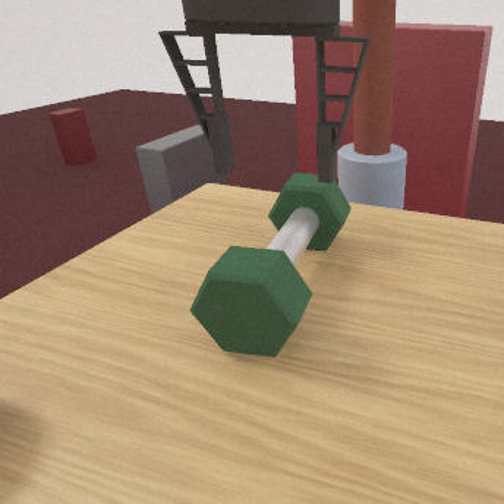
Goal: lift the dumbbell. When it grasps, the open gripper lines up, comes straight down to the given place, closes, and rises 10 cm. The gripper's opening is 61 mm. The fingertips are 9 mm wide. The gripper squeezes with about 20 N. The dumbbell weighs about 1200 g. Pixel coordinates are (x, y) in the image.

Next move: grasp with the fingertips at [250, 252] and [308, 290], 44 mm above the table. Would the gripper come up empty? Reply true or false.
true
